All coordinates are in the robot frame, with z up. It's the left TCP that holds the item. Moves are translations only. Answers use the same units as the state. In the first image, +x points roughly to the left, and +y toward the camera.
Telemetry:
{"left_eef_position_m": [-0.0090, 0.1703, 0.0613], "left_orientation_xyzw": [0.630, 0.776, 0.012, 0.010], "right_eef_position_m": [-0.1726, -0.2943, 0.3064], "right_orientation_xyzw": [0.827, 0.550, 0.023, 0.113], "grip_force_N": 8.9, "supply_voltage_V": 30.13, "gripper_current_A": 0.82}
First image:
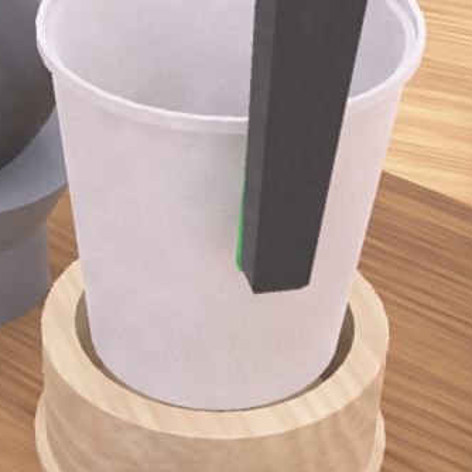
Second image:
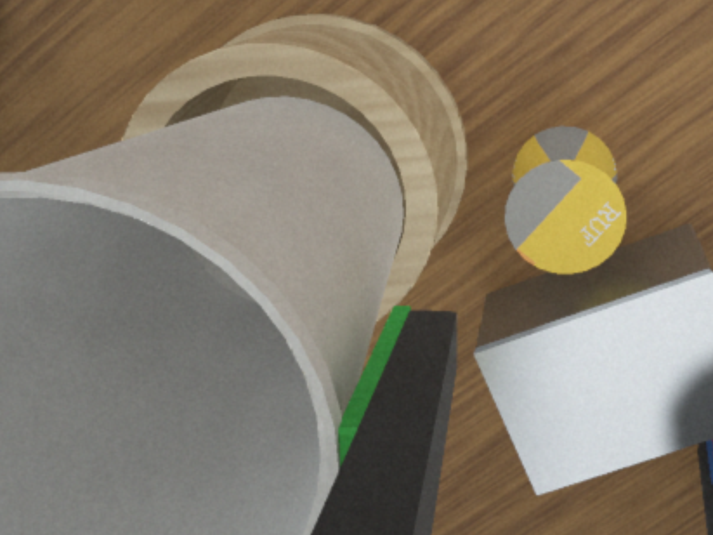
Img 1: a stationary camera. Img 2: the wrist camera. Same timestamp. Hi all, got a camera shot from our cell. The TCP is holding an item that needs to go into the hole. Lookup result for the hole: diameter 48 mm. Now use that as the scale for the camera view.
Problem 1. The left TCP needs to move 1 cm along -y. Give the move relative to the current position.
[0.0000, -0.0100, 0.0000]
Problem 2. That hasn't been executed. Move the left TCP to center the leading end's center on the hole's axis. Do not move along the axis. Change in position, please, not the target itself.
[-0.0002, -0.0026, 0.0000]
